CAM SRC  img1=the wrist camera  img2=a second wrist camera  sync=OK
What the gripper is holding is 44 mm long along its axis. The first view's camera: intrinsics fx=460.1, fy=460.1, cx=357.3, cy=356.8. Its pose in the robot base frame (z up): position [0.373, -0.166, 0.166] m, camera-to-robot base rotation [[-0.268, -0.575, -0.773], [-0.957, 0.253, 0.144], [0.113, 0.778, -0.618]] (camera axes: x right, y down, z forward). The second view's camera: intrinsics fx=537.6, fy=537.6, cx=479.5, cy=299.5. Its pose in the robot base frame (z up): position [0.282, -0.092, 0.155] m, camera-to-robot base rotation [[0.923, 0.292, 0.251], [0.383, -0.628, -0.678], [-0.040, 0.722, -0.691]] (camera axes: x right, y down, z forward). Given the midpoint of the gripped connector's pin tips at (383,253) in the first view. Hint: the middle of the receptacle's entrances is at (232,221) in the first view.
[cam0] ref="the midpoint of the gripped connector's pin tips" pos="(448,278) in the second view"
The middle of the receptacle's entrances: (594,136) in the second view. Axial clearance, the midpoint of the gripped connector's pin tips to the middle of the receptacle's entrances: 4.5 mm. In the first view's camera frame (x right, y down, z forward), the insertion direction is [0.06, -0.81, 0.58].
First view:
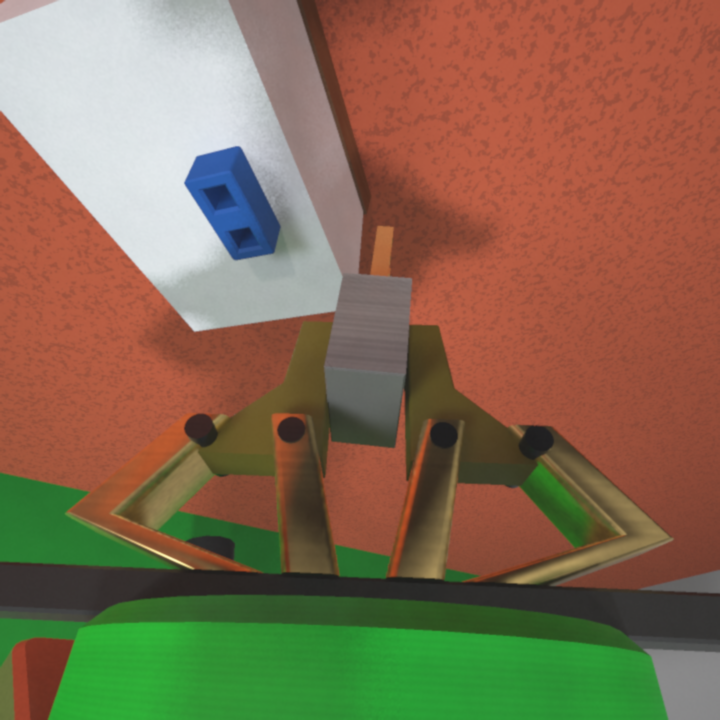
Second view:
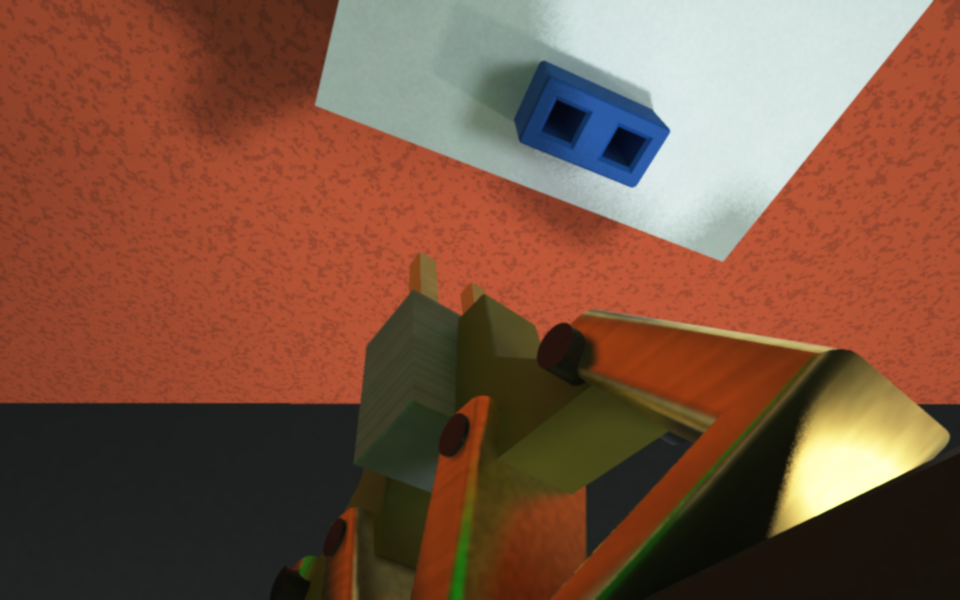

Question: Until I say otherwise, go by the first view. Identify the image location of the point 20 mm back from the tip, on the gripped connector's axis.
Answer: (376,314)
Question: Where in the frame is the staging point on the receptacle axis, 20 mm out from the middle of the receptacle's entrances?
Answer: (211,280)
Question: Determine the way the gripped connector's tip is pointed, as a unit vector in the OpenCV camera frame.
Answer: [0.12, -0.78, 0.62]
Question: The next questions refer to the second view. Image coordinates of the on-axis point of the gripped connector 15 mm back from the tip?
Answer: (452,325)
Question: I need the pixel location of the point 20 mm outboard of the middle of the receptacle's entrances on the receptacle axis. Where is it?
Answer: (622,186)
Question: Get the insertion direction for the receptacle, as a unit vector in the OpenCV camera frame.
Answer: [-0.03, -0.60, 0.80]
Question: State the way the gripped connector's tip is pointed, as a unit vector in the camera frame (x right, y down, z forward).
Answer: [-0.10, -0.58, 0.81]
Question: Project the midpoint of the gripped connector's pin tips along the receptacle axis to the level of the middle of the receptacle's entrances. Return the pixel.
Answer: (448,265)
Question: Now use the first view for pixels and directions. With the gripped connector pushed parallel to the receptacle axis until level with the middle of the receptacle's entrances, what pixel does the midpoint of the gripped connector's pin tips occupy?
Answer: (384,241)
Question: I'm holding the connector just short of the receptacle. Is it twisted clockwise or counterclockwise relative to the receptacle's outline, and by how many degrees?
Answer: Clockwise, 15 degrees.
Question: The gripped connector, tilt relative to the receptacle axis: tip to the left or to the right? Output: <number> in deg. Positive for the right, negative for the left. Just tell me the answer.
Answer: +4
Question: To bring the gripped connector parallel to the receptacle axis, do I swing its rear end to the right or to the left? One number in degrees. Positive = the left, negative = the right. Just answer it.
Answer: -4
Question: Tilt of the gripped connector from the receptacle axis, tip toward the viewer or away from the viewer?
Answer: away
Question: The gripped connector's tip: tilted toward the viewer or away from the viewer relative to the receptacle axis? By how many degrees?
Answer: 2° away
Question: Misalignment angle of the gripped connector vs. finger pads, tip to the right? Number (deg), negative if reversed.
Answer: +4
